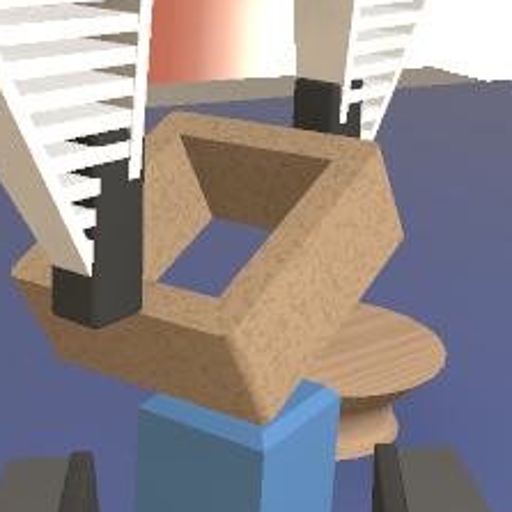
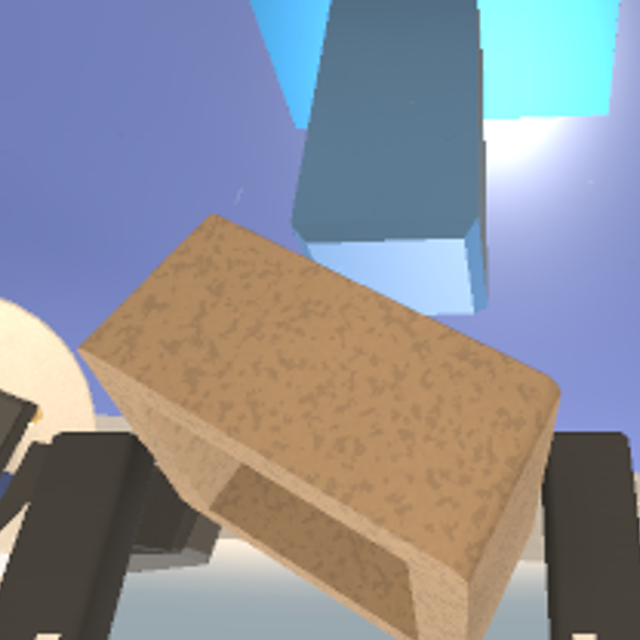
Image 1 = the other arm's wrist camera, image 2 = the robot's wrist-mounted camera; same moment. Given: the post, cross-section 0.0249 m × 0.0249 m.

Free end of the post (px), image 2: x=395, y=281
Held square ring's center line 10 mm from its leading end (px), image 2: x=337, y=455
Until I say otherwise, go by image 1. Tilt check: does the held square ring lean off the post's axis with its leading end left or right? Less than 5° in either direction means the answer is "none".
Right
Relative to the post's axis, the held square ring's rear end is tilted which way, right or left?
Left
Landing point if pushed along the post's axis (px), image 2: x=392, y=269
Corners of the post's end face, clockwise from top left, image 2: x=306, y=243, x=463, y=238, x=474, y=313, x=337, y=317
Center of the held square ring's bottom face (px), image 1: x=232, y=294
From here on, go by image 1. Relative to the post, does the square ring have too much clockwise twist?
Yes.
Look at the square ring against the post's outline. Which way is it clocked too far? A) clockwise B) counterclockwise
A
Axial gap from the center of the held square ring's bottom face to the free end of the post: 16.6 mm
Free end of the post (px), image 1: x=242, y=390
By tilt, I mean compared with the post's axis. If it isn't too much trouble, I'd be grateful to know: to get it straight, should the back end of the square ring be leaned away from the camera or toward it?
Away
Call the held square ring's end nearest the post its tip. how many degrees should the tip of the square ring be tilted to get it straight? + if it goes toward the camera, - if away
+21°
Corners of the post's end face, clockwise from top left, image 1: x=155, y=395, x=227, y=354, x=326, y=385, x=261, y=432
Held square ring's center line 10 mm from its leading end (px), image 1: x=214, y=251
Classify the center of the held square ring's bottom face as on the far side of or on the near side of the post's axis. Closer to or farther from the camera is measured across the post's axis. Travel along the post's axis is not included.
Far side
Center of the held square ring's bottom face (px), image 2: x=383, y=385
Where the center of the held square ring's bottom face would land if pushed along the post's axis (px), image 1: x=227, y=385
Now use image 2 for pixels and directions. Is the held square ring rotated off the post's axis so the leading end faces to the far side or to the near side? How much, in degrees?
1° to the far side
